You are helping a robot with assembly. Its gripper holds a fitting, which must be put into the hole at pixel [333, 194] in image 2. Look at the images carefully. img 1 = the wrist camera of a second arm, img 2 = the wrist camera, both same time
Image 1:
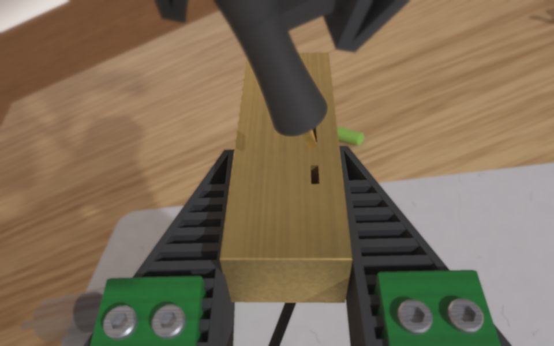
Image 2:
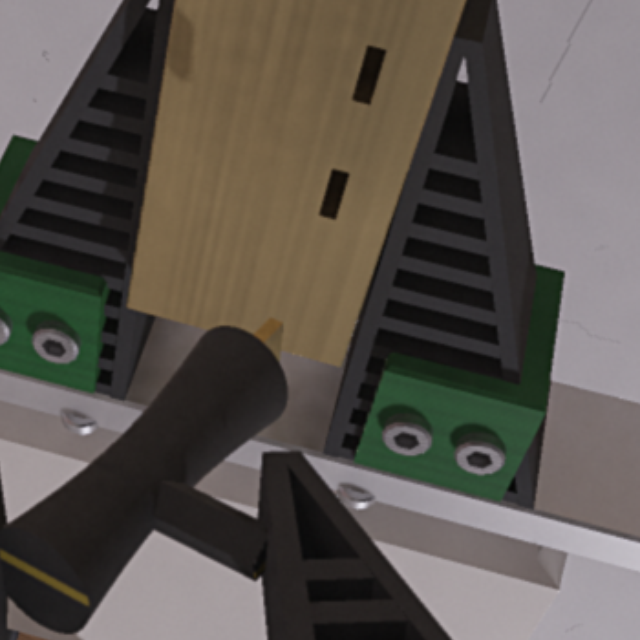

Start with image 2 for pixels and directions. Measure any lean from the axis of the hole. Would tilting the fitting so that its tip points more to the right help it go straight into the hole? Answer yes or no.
no
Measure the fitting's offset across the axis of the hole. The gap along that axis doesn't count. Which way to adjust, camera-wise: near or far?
Near.
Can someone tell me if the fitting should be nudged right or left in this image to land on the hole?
It should be nudged right.
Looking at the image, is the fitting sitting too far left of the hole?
Yes
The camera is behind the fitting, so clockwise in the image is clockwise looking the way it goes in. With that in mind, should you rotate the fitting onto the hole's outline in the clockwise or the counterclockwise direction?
Rotate it in the clockwise direction.
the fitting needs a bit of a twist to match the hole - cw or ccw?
cw
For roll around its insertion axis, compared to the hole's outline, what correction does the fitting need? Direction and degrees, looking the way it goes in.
Clockwise 8°
